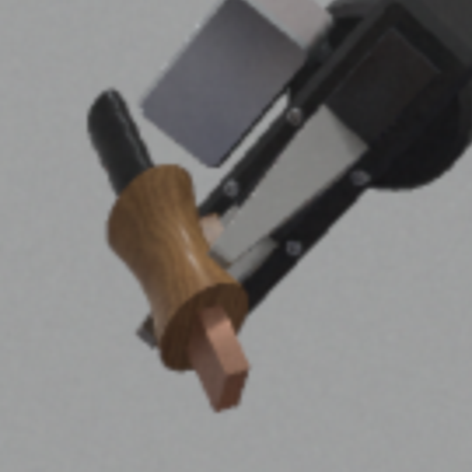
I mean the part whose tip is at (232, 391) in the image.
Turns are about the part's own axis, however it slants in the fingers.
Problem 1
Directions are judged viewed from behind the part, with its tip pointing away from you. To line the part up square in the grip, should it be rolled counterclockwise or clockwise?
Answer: counterclockwise
